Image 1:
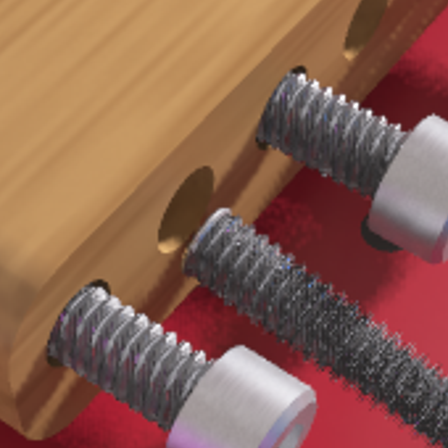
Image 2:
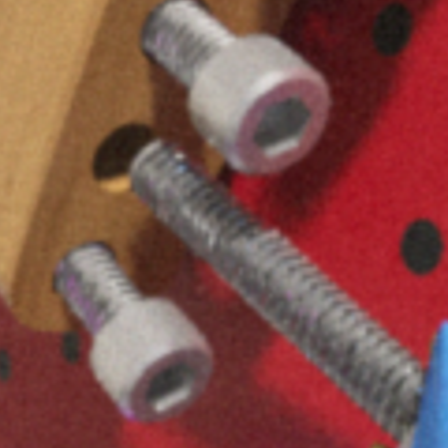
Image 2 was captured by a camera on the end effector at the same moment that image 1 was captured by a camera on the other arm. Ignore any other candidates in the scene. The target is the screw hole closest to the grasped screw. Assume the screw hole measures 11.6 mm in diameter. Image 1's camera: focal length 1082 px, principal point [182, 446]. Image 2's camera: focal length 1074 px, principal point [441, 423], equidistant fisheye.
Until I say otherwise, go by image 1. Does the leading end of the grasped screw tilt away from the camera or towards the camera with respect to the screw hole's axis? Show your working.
If it were straight, the grasped screw would be seen about 70° from end-on
It's seen about 76° from end-on
Its rear end leans 76 - 70 = 6° away from the camera, so its leading end points towards the camera
Answer: towards
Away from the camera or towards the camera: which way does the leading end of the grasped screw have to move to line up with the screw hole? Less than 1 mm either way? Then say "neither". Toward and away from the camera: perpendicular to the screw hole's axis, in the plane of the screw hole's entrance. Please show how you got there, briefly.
Image 1: leading end at [203, 239], screw hole at [186, 210]
Image 2: leading end at [154, 166], screw hole at [126, 156]
Let g be the gap along the axis, d the offset away from image 1's camera, and s the offset downward in image 1
s ≈ 2.0 mm
In image 1 it looks 3.5 mm out along the axis: 0.93 g + 0.37 d = 3.5
In image 2 it looks 2.1 mm across the axis (right is positive): 0.93 d - 0.36 s = 2.1
Solving: g = 2.6 mm, d = 3.0 mm
Answer: towards
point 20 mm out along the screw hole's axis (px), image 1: [324, 291]
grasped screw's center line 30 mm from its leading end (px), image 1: [401, 383]
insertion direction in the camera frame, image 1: [-0.80, -0.53, 0.27]
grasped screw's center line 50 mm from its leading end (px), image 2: [383, 378]
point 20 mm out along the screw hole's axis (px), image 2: [192, 230]
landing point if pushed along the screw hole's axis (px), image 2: [146, 157]
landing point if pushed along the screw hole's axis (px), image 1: [186, 229]
